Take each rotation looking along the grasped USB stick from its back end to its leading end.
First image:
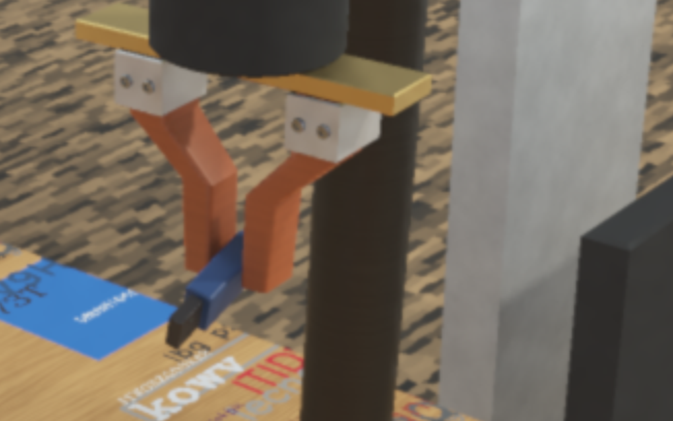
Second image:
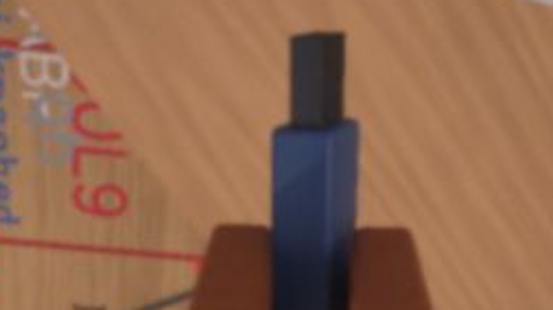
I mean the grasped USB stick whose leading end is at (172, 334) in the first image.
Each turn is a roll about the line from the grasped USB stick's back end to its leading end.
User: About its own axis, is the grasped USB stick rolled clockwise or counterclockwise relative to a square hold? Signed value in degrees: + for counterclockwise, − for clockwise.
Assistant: 16.7
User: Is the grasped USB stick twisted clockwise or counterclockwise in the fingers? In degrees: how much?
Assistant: counterclockwise, 16.7°
